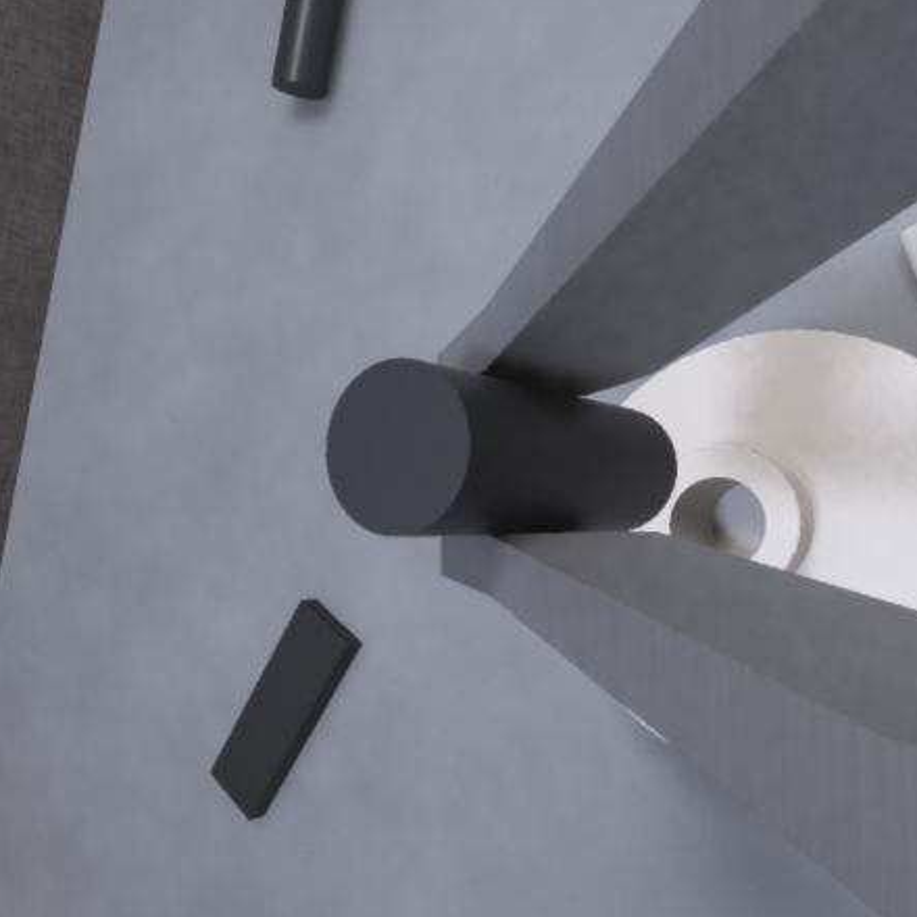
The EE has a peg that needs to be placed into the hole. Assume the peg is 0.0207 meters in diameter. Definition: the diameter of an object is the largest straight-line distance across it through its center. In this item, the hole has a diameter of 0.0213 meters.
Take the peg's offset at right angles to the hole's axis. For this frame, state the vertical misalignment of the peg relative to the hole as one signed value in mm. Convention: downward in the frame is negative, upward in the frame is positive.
+9.4 mm
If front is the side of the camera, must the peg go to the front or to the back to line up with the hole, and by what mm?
To the back, 4.3 mm.
